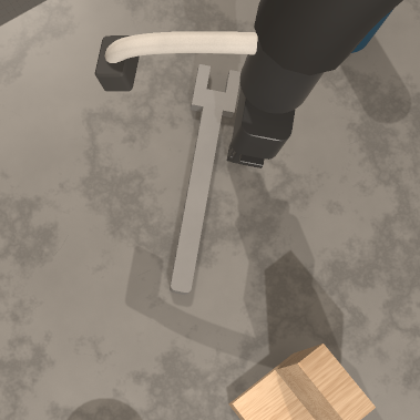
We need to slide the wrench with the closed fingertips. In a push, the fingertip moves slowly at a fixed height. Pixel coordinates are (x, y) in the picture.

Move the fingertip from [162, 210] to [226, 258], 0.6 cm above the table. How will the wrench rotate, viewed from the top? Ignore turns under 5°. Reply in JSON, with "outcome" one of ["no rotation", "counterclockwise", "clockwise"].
{"outcome": "counterclockwise"}
